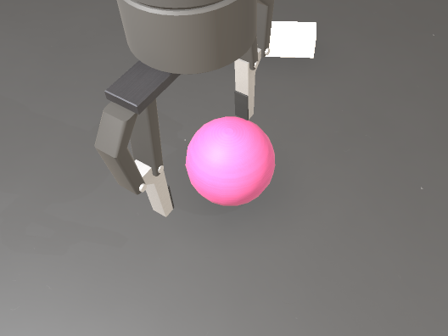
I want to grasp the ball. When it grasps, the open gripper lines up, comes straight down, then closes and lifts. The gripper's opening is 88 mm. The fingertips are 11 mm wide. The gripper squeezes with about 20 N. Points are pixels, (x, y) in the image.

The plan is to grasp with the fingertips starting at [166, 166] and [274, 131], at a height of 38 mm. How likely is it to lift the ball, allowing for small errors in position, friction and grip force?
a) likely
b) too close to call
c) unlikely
a
